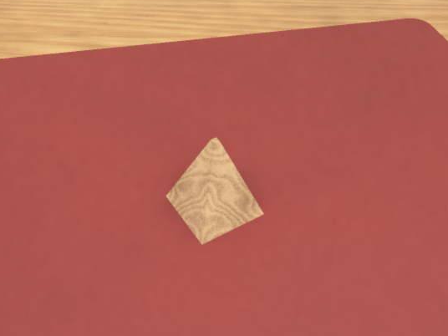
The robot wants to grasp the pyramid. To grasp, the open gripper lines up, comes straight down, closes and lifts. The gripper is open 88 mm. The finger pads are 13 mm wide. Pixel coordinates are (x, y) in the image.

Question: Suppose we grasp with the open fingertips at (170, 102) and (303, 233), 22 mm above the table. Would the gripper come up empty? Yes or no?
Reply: No
